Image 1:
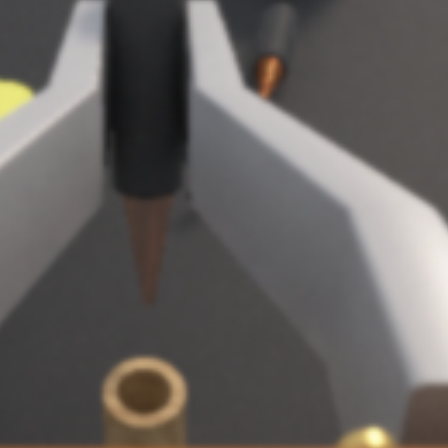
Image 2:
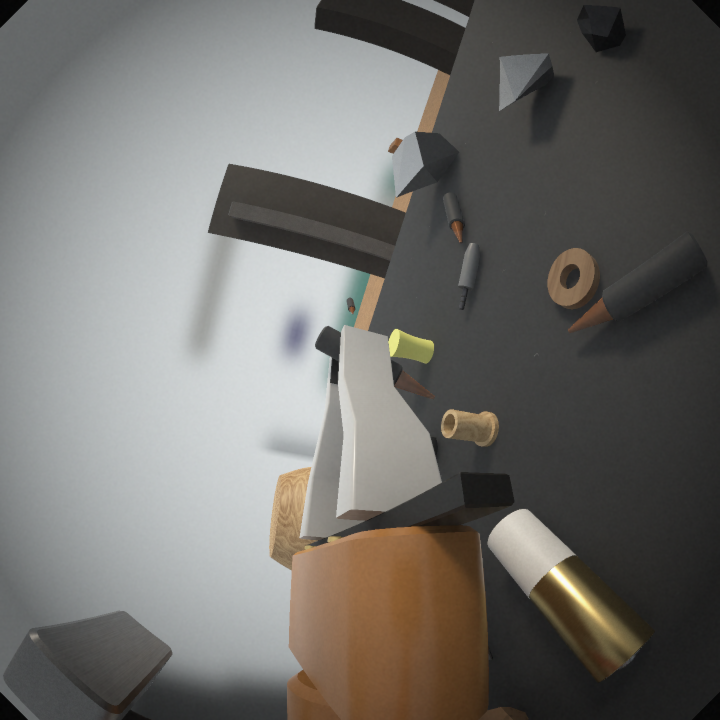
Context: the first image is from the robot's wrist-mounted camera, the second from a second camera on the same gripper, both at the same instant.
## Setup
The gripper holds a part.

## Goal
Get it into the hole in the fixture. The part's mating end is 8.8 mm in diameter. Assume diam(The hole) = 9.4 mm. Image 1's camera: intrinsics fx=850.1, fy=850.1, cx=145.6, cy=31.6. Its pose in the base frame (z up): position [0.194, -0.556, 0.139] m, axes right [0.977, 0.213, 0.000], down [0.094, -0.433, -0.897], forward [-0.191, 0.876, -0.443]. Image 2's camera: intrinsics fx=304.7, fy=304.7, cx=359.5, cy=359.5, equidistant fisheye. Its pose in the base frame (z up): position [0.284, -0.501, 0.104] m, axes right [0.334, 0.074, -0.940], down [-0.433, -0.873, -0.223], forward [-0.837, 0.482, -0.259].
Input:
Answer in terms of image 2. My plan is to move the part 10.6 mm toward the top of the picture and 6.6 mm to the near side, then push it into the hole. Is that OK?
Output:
Not yet. That move goes the wrong way. Tilt the part's tail end 17 degrees toward the bottom of the picture and 13 degrees to the near side, pivoting on its tip. Shift the part 10.6 mm toward the bottom of the picture and 6.6 mm to the near side. Then slide it straight in.
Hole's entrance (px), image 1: (144, 390)
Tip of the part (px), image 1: (148, 303)
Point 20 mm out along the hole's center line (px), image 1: (144, 298)
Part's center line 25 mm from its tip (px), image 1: (147, 162)
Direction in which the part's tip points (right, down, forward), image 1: [0.01, 1.00, 0.09]
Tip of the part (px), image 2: (433, 397)
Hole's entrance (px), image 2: (449, 423)
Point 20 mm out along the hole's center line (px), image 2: (411, 417)
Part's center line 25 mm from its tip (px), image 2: (387, 372)
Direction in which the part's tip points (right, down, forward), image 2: [0.88, 0.48, 0.00]
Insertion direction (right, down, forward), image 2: [0.94, 0.22, 0.26]
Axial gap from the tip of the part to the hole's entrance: 6.9 mm
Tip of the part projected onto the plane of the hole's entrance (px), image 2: (445, 400)
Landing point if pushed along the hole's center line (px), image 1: (148, 333)
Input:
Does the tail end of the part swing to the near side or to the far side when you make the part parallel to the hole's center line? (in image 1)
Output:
Near side
